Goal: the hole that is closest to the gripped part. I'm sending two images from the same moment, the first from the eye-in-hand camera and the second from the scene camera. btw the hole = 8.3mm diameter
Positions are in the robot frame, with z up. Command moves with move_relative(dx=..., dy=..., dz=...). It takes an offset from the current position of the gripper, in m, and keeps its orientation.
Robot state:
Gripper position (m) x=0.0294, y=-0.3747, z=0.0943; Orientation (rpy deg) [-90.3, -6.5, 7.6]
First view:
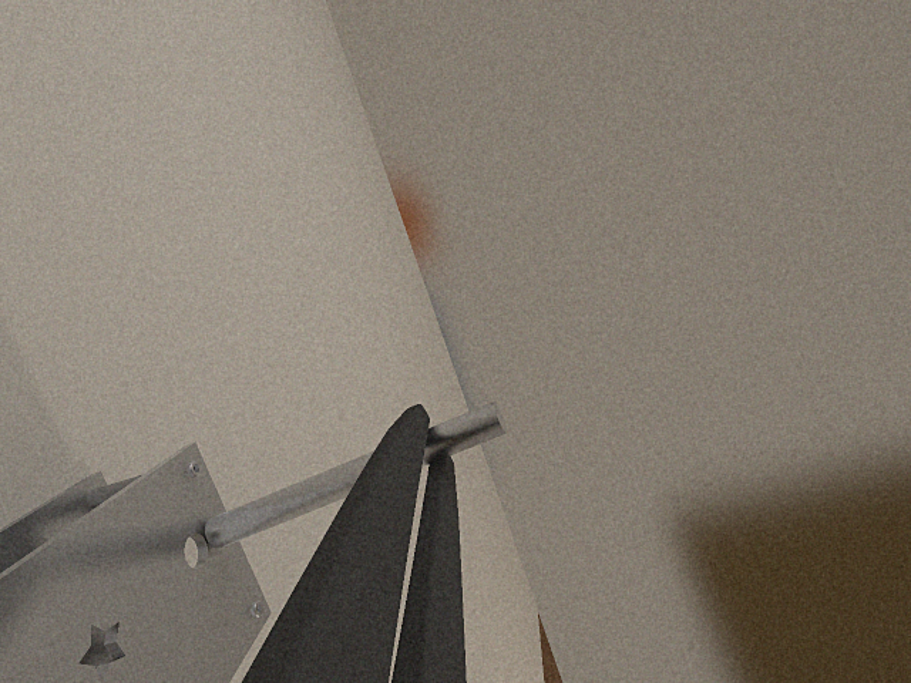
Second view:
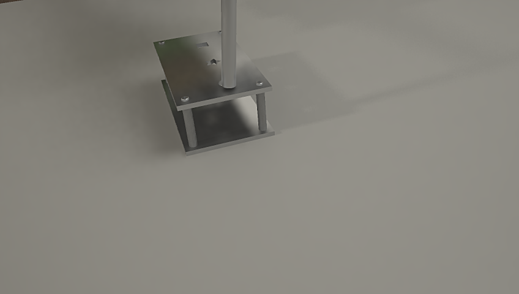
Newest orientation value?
[-90.3, -6.5, 7.6]

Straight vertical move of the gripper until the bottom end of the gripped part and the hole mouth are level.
move_relative(dx=0.0000, dy=0.0000, dz=-0.0015)

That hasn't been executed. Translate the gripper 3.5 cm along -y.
move_relative(dx=0.0000, dy=-0.0350, dz=0.0000)
